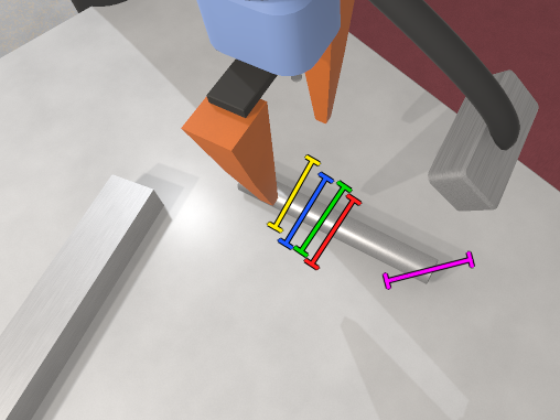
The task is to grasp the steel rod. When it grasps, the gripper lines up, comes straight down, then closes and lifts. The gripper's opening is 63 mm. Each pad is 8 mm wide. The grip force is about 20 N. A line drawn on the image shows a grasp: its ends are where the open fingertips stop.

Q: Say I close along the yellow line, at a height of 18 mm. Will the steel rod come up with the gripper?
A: No
